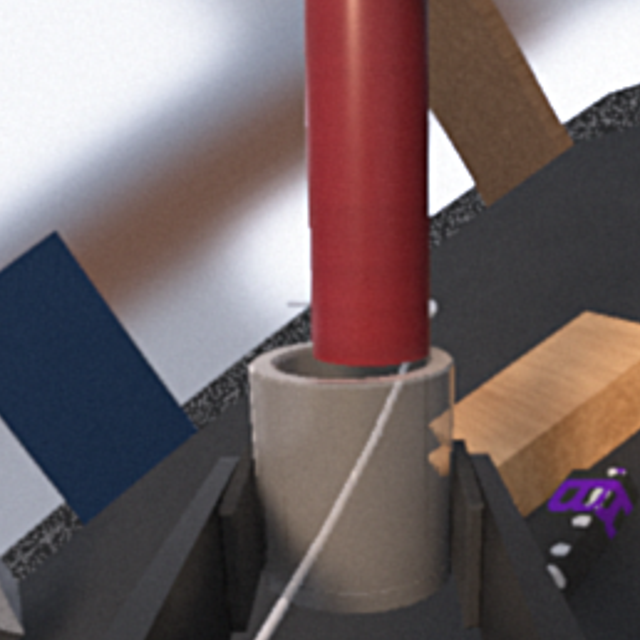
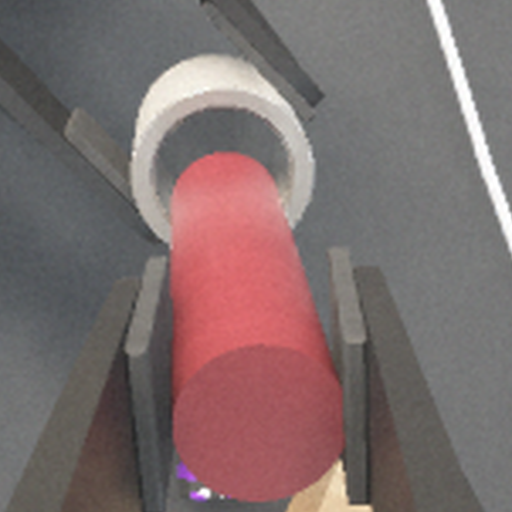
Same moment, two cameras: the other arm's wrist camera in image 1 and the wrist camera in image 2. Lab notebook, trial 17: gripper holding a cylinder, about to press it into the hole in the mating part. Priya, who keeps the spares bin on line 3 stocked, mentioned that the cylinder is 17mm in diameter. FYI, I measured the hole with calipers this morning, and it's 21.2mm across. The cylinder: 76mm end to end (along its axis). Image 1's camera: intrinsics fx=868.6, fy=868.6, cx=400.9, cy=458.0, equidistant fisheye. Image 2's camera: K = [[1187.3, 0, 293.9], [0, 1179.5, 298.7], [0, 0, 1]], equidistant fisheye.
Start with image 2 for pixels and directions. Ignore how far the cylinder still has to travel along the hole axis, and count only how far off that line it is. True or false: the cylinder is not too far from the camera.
False
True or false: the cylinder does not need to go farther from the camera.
True
